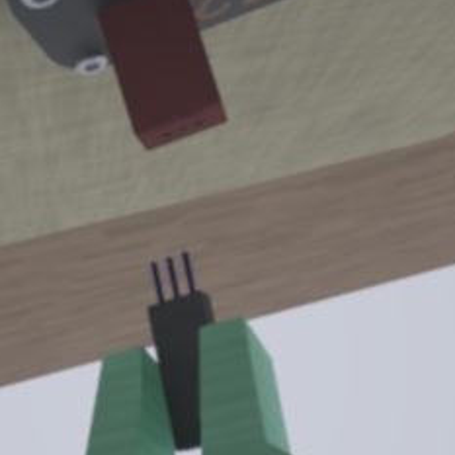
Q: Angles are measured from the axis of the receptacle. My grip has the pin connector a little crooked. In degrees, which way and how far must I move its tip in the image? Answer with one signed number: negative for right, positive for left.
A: 5°

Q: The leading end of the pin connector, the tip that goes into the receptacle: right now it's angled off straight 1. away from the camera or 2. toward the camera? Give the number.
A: 1

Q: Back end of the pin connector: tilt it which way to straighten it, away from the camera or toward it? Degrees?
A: Away from the camera, 7°

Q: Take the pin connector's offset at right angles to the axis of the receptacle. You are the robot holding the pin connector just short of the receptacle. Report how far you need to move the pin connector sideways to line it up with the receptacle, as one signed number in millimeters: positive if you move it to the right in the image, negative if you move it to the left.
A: +7.6 mm

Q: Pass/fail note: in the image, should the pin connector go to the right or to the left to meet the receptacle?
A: To the right

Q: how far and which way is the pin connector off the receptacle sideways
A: 7.6 mm left
